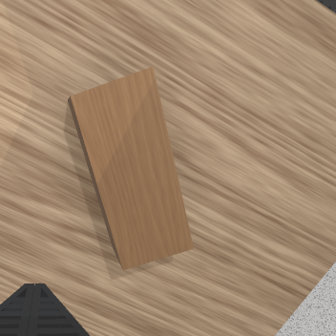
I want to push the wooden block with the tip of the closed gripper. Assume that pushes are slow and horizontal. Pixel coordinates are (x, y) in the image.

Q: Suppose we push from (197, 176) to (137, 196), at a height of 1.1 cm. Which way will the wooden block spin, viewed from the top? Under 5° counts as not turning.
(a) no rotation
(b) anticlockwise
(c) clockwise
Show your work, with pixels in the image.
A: In the image, it goes mostly left.
The center of mass is at (129, 172).
The push's line passes below the center of mass.
Pushing left, below the center of mass, turns it clockwise.
Answer: c
